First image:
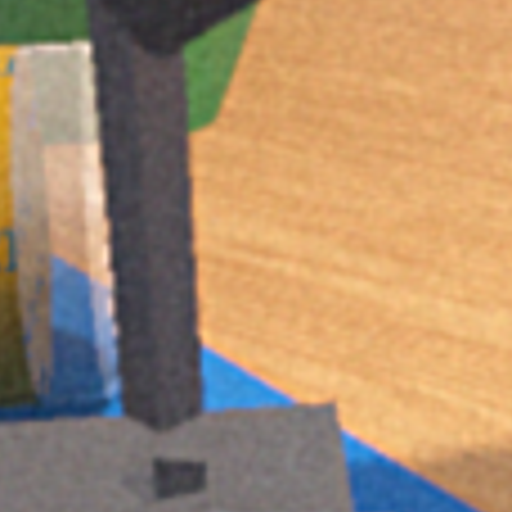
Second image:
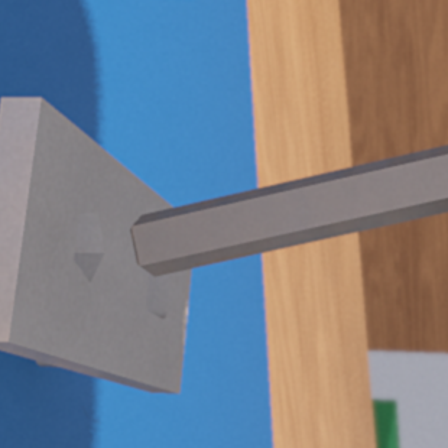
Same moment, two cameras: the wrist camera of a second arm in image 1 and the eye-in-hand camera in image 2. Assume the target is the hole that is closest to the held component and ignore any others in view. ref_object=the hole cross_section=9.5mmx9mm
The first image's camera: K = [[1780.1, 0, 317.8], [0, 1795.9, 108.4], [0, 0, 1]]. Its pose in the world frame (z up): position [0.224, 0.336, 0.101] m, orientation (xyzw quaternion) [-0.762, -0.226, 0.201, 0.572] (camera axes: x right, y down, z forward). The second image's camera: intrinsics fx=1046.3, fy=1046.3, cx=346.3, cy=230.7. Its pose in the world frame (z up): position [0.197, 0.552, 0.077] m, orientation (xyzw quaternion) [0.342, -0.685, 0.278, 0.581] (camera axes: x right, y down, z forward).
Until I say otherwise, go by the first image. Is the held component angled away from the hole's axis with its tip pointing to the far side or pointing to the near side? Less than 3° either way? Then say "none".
Far side
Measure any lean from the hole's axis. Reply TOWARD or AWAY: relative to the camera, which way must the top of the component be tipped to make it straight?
AWAY
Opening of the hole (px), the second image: [89, 244]
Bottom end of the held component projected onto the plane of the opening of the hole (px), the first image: [169, 477]
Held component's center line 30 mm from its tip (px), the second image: [373, 194]
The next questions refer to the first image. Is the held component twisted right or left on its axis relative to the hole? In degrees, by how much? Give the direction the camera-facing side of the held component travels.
Right, 14.2°
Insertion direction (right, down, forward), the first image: [0.05, 0.96, 0.26]
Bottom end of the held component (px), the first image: [164, 409]
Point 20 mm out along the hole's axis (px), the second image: [241, 247]
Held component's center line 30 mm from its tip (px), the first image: [145, 136]
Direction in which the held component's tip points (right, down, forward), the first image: [0.02, 0.88, 0.48]
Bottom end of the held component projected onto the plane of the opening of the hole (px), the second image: [88, 245]
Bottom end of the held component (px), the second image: [141, 246]
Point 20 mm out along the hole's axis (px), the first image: [150, 284]
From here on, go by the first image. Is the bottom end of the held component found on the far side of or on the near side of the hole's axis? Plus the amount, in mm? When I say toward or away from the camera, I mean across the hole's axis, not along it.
Far side, 0.2 mm
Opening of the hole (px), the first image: [165, 478]
